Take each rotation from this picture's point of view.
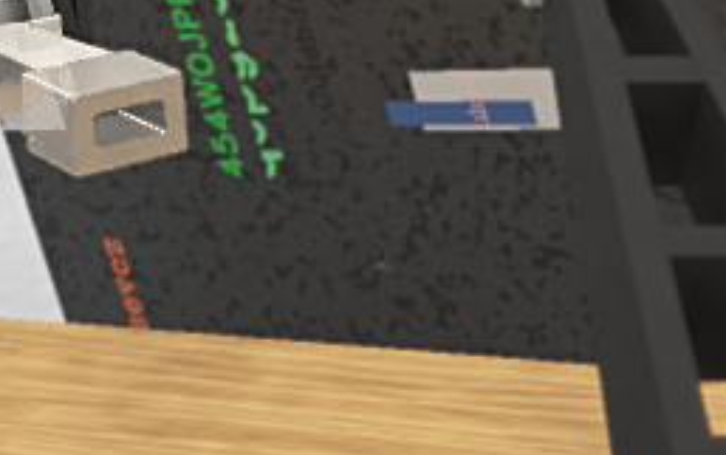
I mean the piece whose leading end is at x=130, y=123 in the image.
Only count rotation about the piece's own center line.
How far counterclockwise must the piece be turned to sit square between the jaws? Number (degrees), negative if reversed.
5.6
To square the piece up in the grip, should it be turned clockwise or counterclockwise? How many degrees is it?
5.6° counterclockwise
